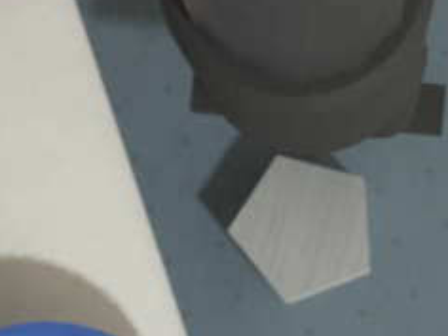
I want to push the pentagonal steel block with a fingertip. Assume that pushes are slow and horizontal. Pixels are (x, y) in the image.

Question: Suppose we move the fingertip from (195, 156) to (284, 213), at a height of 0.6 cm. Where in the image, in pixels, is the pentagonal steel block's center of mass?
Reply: (306, 230)

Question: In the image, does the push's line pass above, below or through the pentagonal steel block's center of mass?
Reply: Through it

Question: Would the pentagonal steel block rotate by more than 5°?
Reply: No.
